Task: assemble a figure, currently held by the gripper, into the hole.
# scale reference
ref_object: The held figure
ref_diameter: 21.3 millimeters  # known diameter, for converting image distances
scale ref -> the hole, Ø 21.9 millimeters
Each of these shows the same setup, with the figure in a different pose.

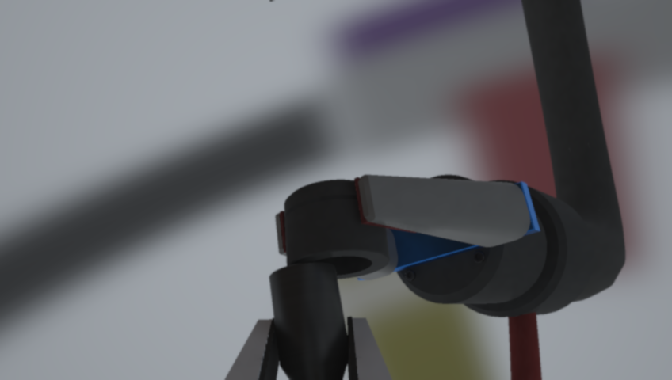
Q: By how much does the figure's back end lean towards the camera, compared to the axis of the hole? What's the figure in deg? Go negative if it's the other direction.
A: -1

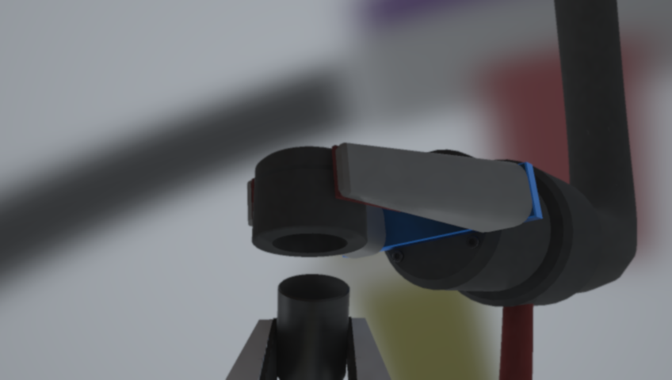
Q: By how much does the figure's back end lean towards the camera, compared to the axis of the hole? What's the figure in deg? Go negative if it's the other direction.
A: -32

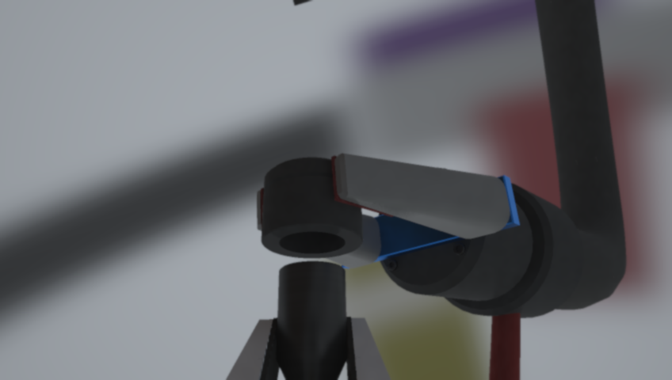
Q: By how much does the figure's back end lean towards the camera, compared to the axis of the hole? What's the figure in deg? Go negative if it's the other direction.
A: 0
